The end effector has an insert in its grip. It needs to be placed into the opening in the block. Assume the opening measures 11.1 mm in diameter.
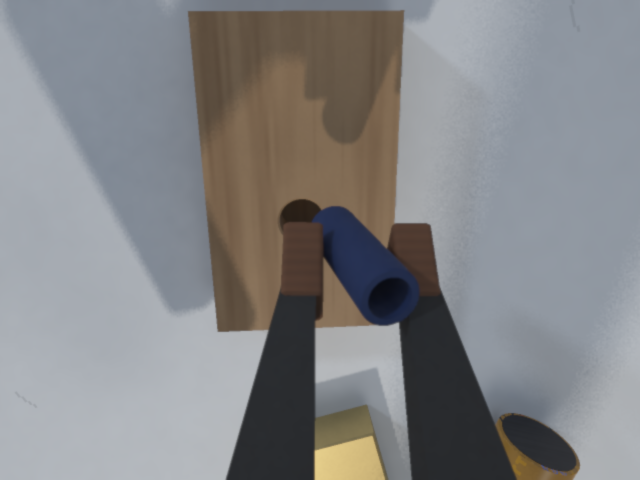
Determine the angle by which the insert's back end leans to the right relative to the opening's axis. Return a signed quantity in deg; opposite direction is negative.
+11
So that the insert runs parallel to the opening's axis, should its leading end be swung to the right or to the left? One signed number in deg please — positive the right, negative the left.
+11
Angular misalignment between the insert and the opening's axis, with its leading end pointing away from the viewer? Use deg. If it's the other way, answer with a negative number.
-3
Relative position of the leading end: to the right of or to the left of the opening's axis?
Right
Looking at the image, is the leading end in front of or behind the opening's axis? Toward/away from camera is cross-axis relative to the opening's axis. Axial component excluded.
In front
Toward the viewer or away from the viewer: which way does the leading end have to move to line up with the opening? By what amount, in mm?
3.3 mm away
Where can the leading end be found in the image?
(333, 228)
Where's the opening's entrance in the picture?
(302, 221)
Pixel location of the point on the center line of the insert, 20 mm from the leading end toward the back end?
(365, 267)
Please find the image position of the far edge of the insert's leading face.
(336, 250)
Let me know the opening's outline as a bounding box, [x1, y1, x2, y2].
[279, 199, 324, 241]
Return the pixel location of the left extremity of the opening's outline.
(279, 225)
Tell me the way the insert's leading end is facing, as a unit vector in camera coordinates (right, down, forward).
[-0.26, -0.37, 0.89]
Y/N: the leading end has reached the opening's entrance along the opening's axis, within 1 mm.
No
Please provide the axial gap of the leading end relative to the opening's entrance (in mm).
18.4
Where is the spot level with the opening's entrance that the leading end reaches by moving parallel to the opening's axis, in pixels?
(326, 203)
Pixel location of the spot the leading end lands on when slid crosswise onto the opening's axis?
(304, 248)
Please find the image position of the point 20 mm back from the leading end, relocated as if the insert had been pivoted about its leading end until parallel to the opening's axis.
(343, 266)
